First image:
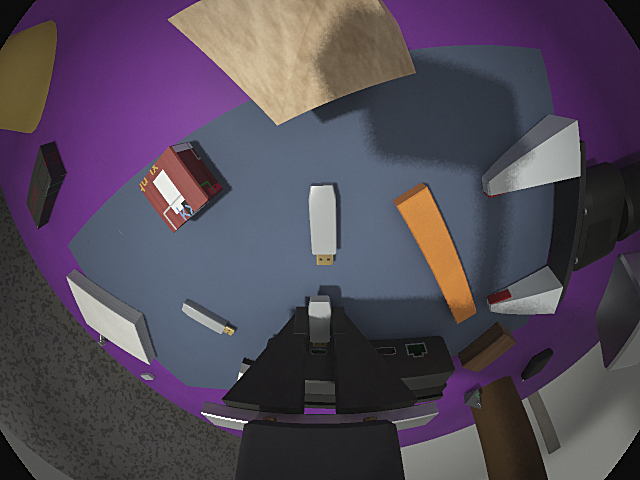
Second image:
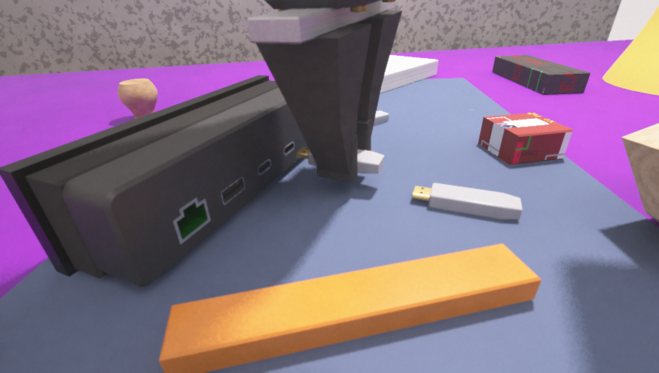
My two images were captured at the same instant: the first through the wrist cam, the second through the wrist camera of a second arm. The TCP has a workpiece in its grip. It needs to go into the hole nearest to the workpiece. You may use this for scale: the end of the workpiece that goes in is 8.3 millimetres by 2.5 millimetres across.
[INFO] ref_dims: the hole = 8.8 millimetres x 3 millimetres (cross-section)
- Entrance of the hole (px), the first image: (318, 351)
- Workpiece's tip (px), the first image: (320, 345)
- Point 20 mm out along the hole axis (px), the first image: (318, 332)
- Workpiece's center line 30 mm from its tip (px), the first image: (320, 311)
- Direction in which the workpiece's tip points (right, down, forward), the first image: [0.00, 0.88, 0.47]
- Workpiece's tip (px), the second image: (299, 151)
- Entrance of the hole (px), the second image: (289, 148)
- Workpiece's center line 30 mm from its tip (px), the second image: (360, 161)
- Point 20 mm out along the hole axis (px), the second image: (327, 154)
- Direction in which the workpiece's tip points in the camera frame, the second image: [-0.91, -0.18, 0.37]
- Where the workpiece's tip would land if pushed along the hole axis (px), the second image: (288, 150)
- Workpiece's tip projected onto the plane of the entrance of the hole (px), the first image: (320, 350)

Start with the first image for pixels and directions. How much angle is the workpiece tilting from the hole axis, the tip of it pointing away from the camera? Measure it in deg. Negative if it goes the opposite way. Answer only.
0

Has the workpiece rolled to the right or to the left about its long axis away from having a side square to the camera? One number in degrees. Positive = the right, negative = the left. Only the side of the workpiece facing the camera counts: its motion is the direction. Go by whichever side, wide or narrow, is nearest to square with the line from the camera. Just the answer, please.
0

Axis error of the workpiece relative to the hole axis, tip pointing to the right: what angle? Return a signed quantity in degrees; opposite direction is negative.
0

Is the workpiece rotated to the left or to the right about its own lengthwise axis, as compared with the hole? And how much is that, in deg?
Right, 3°
